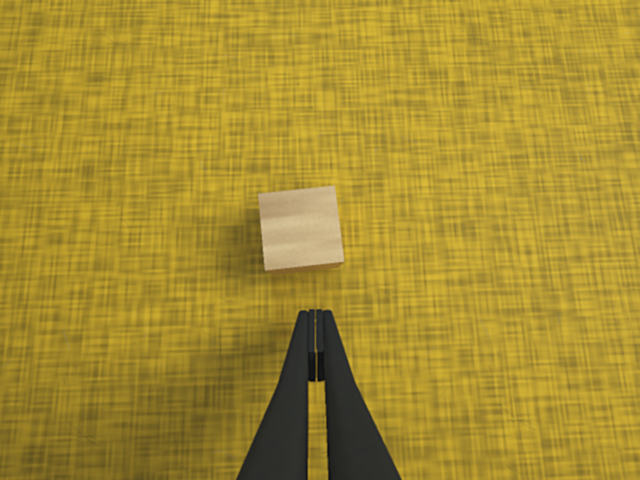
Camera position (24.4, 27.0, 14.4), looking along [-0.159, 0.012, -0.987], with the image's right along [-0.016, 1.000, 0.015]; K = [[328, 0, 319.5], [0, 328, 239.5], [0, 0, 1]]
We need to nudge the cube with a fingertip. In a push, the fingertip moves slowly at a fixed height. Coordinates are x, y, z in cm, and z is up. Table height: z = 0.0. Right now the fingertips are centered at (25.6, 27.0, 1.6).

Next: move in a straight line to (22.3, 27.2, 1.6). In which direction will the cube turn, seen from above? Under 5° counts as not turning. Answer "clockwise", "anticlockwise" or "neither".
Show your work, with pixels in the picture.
The push goes from (315, 323) to (319, 239).
In the picture, it goes mostly up.
The center of mass is at (302, 234).
The push's line passes right of the center of mass.
Pushing up, right of the center of mass, turns it counterclockwise.
Answer: anticlockwise
